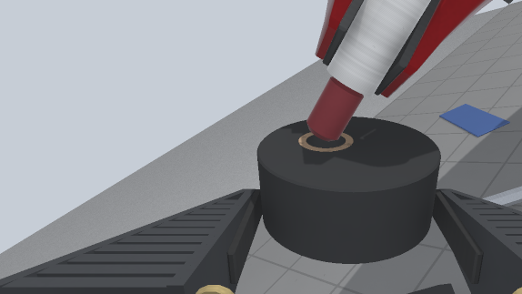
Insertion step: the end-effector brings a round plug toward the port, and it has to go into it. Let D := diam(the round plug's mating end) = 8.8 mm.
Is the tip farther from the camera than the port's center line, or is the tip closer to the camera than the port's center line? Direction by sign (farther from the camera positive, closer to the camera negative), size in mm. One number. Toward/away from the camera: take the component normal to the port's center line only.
0
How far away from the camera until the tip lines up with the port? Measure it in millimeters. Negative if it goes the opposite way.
0
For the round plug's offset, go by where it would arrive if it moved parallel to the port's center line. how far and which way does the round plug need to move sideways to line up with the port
1 mm right
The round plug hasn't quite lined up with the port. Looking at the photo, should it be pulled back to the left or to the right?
It should be pulled back to the right.
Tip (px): [320, 133]
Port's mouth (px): [325, 140]
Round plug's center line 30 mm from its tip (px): [389, 13]
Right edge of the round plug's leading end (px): [331, 139]
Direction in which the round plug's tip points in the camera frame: [-0.48, 0.77, 0.41]
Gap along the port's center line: 2 mm
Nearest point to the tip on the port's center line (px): [325, 134]
